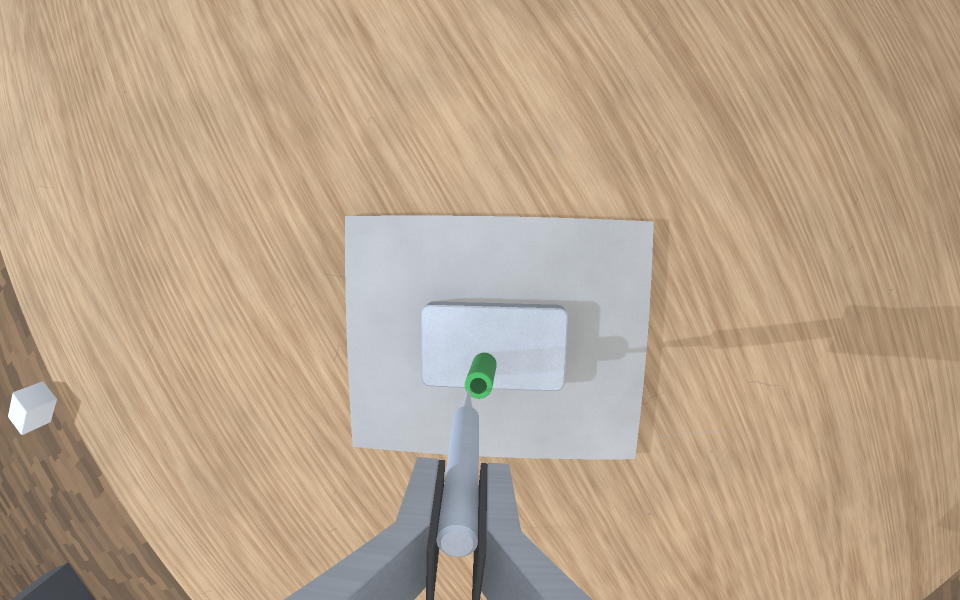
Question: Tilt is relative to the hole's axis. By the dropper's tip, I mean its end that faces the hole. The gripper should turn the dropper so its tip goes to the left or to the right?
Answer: So the tip goes to the right.
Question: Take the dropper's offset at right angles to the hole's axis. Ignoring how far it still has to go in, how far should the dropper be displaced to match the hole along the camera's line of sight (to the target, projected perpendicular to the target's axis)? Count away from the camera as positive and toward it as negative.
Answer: -3.4 mm
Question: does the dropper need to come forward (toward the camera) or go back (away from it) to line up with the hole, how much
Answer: forward, 3.4 mm
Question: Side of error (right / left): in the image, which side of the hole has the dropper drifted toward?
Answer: Left
